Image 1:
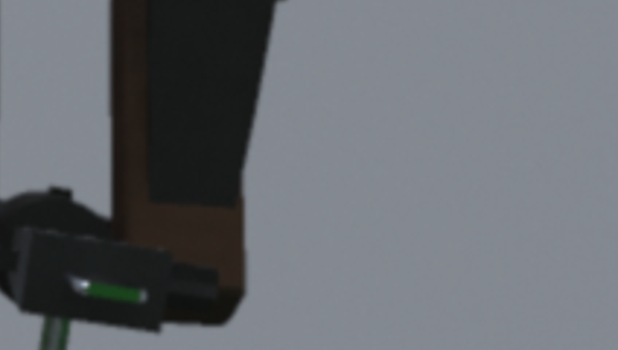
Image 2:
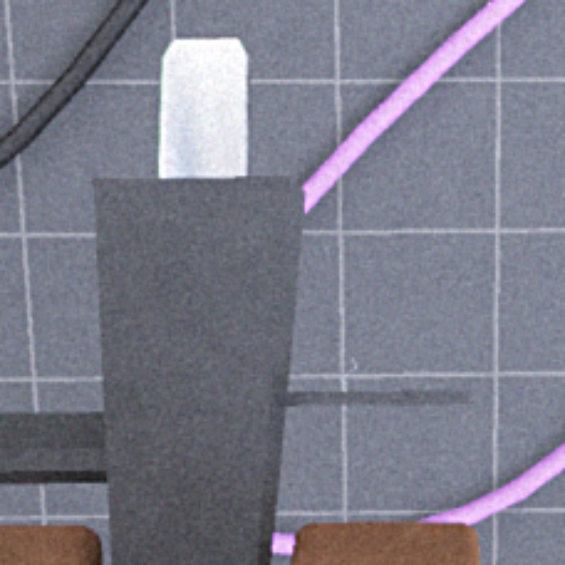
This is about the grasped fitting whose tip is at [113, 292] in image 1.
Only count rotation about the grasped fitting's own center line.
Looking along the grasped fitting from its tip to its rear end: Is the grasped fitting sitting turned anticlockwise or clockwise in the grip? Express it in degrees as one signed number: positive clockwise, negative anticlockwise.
+5

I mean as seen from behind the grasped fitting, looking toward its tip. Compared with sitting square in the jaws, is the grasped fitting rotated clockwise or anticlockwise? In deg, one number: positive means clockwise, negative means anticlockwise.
-5

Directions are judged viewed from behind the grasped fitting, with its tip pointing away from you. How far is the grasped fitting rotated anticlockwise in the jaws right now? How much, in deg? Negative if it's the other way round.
+5
